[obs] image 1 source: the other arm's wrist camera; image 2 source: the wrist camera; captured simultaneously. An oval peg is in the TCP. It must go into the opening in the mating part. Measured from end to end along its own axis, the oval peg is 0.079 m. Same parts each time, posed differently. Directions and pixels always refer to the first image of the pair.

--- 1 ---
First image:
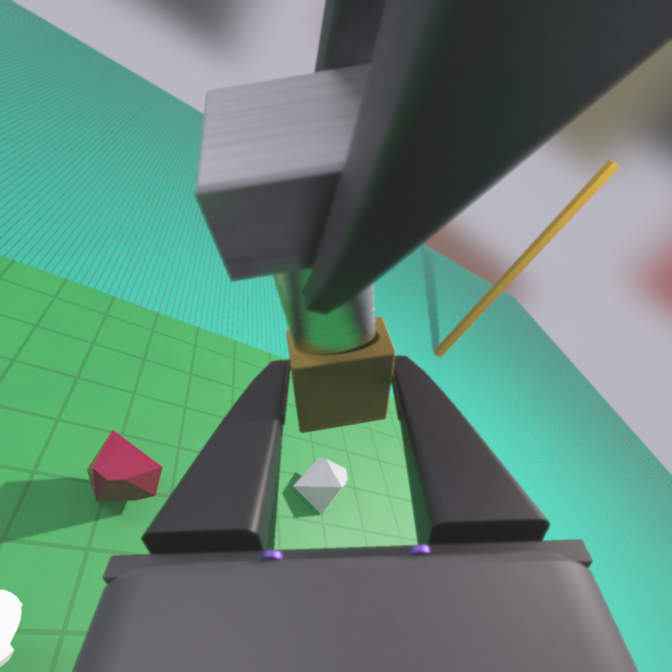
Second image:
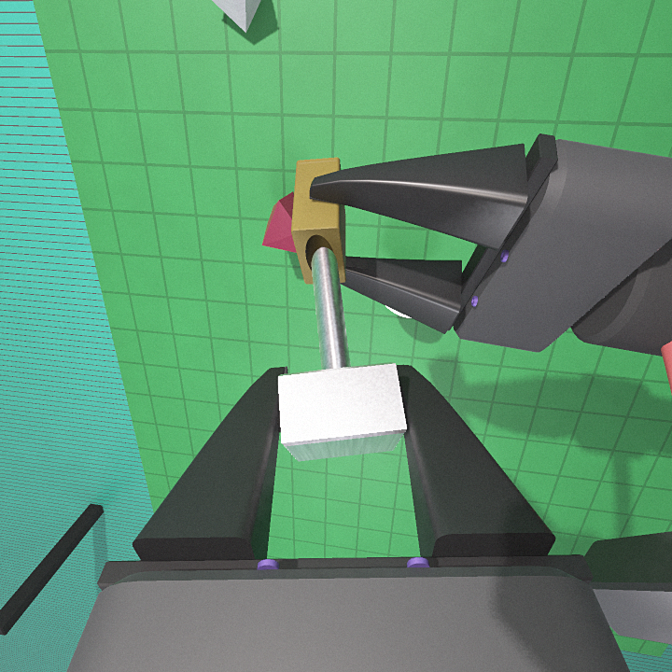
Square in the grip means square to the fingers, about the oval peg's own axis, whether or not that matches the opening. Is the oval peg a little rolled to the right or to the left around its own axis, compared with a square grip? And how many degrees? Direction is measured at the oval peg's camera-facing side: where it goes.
1 degree right

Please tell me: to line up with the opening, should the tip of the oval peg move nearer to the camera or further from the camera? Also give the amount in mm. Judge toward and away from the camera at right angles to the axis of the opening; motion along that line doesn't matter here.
2 mm further

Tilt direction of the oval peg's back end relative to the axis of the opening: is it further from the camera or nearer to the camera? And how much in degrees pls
7 degrees nearer
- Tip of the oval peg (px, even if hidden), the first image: (334, 341)
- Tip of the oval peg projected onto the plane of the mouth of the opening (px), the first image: (334, 344)

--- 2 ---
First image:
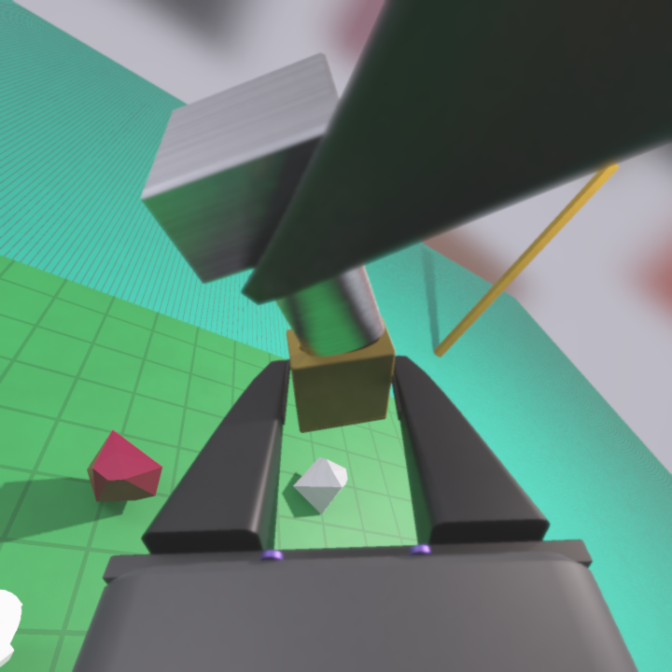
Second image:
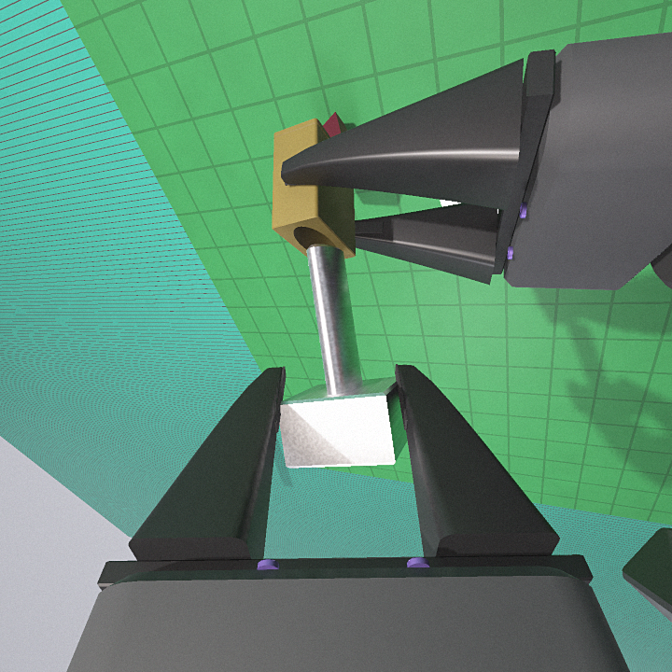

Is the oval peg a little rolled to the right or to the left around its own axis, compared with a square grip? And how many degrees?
18 degrees right

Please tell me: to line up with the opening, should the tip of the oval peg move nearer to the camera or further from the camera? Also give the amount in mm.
4 mm further

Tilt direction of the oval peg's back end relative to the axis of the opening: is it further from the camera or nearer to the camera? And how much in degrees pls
4 degrees nearer
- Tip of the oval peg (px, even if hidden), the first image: (345, 341)
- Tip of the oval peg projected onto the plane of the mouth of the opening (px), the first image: (344, 349)

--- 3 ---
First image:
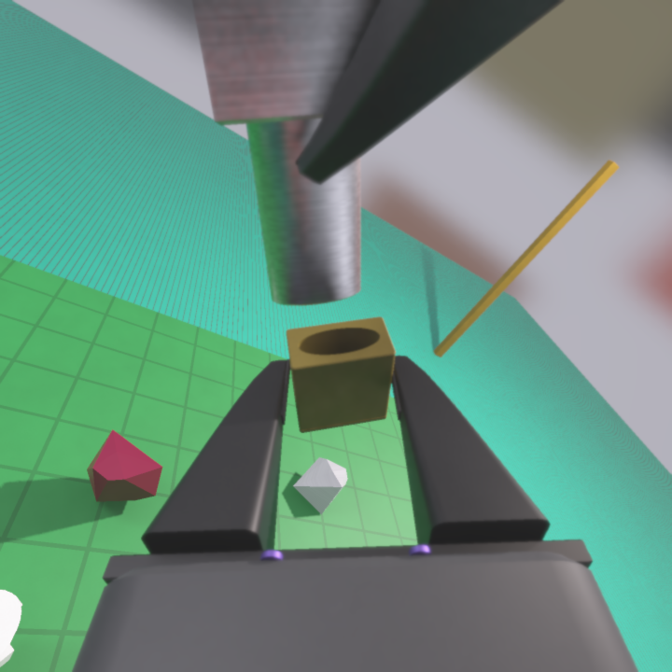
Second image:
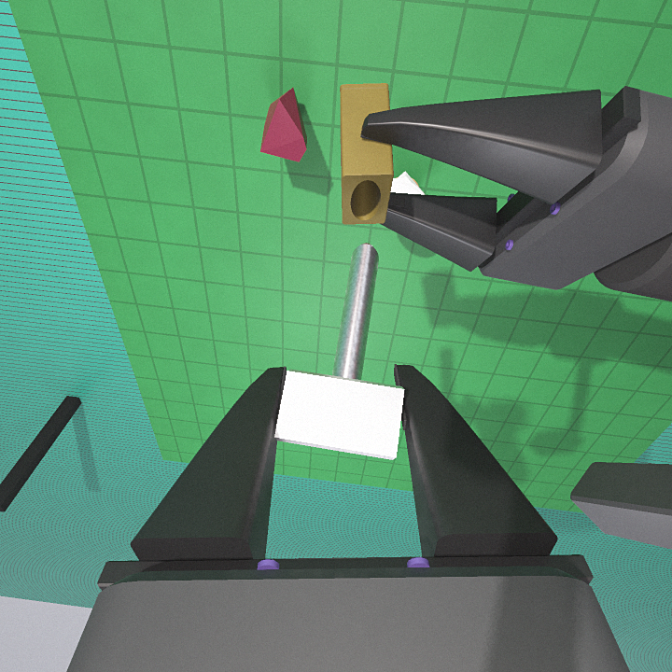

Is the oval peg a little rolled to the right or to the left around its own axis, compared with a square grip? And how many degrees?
0 degrees

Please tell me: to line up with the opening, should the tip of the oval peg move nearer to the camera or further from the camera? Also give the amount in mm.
1 mm further

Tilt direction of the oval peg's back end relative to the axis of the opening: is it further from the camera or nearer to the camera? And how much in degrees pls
10 degrees further
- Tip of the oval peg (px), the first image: (316, 296)
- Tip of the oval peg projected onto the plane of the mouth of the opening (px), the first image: (319, 342)
